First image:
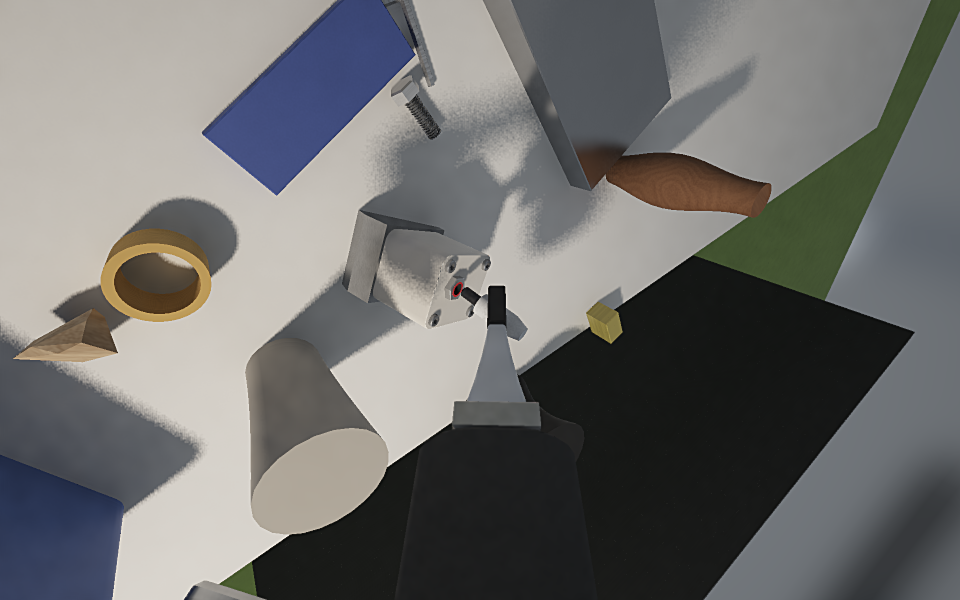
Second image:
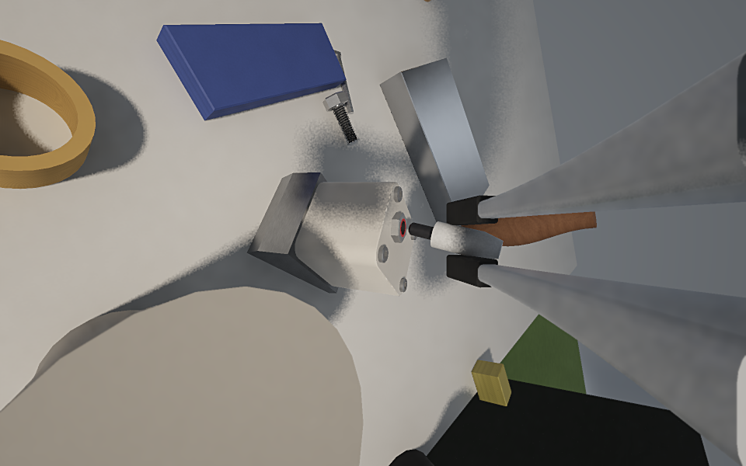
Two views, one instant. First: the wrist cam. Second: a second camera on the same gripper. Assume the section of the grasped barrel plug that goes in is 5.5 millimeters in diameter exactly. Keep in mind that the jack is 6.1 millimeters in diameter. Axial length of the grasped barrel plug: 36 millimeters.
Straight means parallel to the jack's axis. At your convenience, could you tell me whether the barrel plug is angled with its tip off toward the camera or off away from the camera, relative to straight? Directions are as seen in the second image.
Away
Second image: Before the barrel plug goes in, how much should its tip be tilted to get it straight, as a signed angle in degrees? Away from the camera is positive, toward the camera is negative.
-3°
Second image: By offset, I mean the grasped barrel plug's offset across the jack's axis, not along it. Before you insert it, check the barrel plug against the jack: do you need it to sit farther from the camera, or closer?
Closer
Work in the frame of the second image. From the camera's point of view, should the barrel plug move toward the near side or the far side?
Toward the near side.
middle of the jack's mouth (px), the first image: [457, 289]
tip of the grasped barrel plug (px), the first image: [463, 290]
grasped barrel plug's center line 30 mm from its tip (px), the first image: [512, 326]
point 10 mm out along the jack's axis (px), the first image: [474, 297]
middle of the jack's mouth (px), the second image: [403, 227]
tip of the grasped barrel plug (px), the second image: [410, 228]
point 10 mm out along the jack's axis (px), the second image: [426, 229]
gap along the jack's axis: 3 mm
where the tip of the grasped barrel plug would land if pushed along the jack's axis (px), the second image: [403, 227]
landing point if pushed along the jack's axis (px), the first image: [459, 288]
